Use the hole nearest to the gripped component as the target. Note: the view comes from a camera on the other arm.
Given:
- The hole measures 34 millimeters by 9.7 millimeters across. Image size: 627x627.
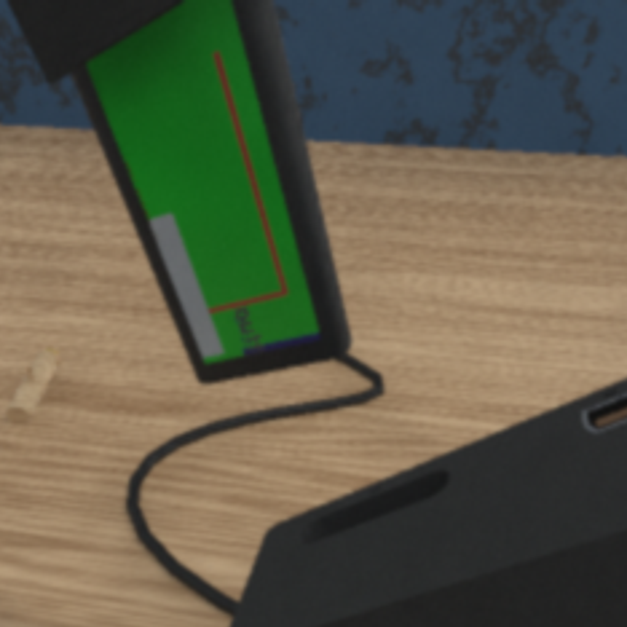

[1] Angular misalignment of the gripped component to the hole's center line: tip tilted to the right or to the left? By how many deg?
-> 11° left

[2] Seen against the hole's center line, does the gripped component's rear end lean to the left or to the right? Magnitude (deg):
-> 11° right

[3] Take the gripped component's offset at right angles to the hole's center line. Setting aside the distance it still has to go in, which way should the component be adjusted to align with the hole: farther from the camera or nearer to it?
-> Nearer

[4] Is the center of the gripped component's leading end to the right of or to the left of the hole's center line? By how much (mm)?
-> 1.8 mm left

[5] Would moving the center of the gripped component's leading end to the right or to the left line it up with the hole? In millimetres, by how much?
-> 1.8 mm right

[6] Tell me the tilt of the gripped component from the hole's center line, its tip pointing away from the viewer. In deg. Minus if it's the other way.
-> +17

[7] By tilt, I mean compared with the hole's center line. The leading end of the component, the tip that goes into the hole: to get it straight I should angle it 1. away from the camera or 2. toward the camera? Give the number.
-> 2

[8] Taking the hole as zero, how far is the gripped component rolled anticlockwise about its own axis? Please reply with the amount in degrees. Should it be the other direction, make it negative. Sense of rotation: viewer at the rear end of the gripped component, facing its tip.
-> -2

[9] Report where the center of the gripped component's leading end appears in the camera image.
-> (272, 360)

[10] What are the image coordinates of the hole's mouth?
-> (370, 508)

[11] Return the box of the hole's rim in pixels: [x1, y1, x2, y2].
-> [300, 470, 448, 543]

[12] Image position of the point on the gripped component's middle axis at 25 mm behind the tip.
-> (233, 241)

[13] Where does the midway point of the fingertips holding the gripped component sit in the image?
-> (152, 17)

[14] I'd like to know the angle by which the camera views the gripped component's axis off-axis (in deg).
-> 61

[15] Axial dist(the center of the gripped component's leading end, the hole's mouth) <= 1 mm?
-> No

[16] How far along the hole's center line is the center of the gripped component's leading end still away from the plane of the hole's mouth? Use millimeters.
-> 33.9 mm

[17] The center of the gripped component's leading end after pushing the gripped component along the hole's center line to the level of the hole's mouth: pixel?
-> (349, 489)
